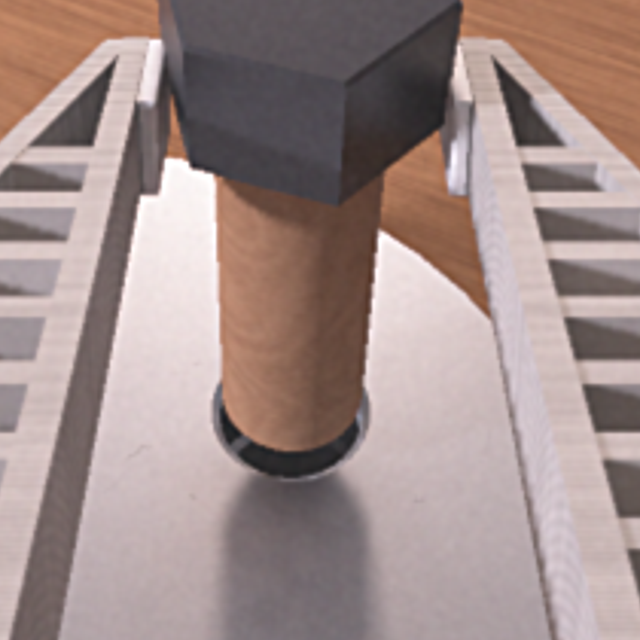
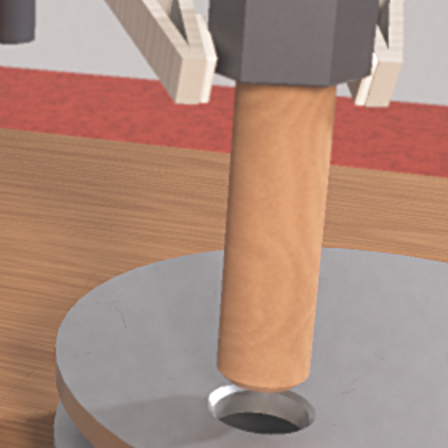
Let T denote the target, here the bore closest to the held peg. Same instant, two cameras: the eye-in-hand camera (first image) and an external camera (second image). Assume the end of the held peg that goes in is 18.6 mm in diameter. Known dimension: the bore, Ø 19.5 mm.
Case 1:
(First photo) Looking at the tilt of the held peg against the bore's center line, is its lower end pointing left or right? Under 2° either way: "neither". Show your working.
Lower end at (292, 394)
50 mm back along its center line: (299, 166)
If it were straight, that would be at (300, 150)
The difference has a component of 0.1 px left
At about 9.18 px/mm, that's 0.1 / 9.18 = 0.0 mm
Its upper end leans asin(0.0 / 50) = 0° that way
=> neither
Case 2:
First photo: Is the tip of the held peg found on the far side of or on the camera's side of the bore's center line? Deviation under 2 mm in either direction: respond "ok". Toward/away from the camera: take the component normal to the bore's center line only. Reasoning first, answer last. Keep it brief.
The first photo: lower end at (292, 394), bore at (291, 409)
The second photo: lower end at (261, 377), bore at (261, 407)
Let g be the gap along the axis, d the offset away from the first photo's camera, and s the offset to the right in the first photo
s ≈ 0.1 mm
In the first photo it looks 2.0 mm out along the axis: 0.52 g + 0.86 d = 2.0
In the second photo it looks 6.3 mm out along the axis: 0.88 g - 0.45 d - 0.12 s = 6.3
Solving: g = 6.4 mm, d = -1.5 mm
=> ok
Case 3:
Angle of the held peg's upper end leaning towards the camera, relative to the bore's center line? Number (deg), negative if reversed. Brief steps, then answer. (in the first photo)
If it were straight, the held peg would be seen about 32° from end-on
It's seen about 29° from end-on
Its upper end leans 32 - 29 = 3° towards the camera, so its lower end points away from the camera
=> +3
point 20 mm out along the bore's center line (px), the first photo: (293, 327)
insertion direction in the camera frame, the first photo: [-0.02, 0.66, 0.75]
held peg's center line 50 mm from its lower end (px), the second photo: (281, 139)
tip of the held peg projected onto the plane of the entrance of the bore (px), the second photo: (259, 404)
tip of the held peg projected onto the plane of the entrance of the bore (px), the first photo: (291, 419)
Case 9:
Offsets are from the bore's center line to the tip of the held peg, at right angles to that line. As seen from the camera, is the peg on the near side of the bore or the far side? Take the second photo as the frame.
far
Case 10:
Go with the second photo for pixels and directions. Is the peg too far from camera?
Yes
